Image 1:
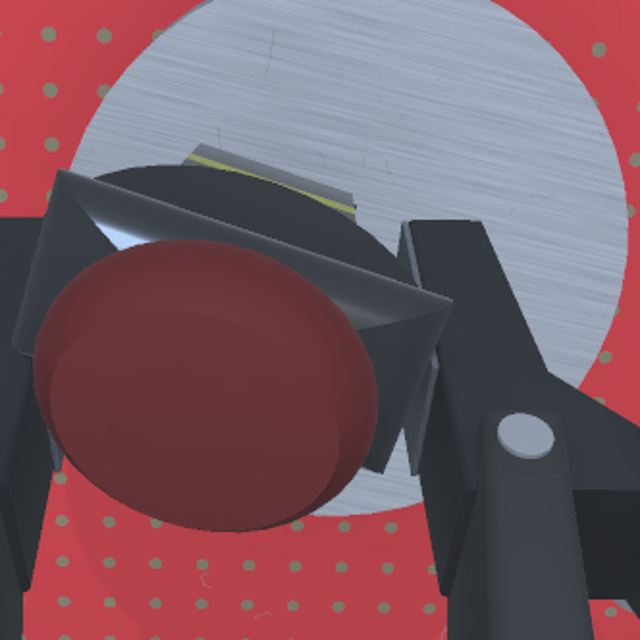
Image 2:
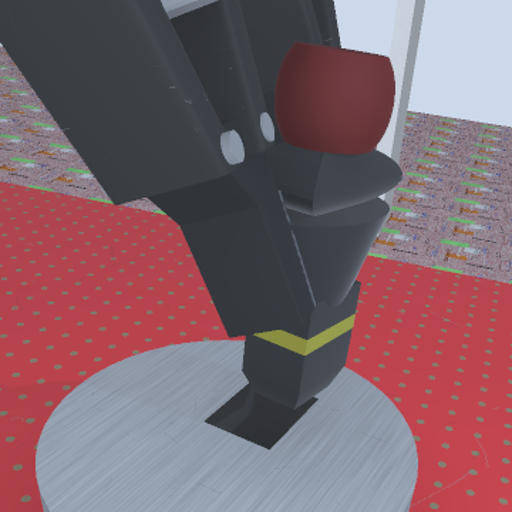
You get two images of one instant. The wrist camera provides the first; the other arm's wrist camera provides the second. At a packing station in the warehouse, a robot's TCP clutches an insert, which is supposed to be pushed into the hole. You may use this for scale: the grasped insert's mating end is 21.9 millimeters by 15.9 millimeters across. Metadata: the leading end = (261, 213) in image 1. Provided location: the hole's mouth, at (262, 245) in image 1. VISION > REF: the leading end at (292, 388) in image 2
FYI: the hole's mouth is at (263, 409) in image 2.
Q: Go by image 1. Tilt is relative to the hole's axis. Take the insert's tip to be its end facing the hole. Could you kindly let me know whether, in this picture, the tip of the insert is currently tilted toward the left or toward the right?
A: The tip is tilted toward the right.
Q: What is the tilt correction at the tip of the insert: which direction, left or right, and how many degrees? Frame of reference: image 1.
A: Left, 6°
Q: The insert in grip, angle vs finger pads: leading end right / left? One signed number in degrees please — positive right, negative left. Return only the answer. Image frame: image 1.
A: 5
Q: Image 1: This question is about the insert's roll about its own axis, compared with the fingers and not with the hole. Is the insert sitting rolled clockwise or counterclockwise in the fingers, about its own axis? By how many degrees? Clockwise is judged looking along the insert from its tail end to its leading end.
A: 17 degrees clockwise
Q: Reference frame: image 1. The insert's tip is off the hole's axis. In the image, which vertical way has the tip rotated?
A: Down
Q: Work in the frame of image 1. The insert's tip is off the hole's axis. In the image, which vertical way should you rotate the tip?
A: Up
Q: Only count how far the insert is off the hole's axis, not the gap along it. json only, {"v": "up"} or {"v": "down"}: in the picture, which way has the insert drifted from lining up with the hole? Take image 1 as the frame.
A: {"v": "up"}
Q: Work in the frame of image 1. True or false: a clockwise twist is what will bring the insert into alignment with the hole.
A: False
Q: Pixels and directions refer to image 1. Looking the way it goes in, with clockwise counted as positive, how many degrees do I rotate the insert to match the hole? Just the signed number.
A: -4
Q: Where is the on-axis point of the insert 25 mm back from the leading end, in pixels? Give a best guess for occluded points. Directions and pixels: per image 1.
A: (247, 255)
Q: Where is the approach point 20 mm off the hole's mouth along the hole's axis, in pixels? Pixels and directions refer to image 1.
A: (269, 284)
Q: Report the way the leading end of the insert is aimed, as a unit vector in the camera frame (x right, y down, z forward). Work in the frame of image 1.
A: [0.10, -0.28, 0.96]
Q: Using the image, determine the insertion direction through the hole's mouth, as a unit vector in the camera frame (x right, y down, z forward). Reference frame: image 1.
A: [-0.01, -0.31, 0.95]
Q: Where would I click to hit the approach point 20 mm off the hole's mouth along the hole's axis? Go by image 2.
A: (267, 342)
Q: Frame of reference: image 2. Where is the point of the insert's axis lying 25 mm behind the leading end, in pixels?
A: (306, 294)
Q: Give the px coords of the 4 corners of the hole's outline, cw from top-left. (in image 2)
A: (203, 421), (257, 375), (318, 398), (269, 449)
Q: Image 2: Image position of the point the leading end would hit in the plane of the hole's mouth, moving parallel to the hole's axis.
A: (290, 414)
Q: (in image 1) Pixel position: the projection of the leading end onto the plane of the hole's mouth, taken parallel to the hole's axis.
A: (259, 201)
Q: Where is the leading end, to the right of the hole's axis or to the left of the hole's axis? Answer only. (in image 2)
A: Right
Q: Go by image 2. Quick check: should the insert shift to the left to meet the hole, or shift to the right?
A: It should shift to the left.
